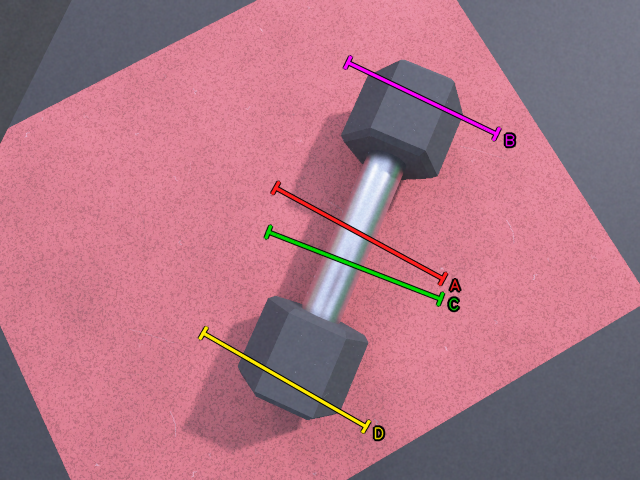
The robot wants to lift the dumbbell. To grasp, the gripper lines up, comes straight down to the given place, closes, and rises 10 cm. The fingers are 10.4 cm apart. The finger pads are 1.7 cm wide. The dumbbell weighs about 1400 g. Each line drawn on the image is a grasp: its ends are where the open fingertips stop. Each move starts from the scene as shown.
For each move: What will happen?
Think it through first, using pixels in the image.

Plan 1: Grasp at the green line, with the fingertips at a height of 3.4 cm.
Open fingertips: [268, 232] and [440, 299]
Way in: clear.
The fingers overlap it by 0.6 cm from their tips.
They meet a corner or a slope.
That's too steep for friction to hold.
Answer: It slips out of the fingers as they lift.

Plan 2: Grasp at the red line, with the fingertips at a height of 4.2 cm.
Open fingertips: [275, 187] and [442, 278]
Way in: clear.
Between the pads: nothing. They close 0.3 cm short of it.
Answer: The fingers miss it, and close on air.
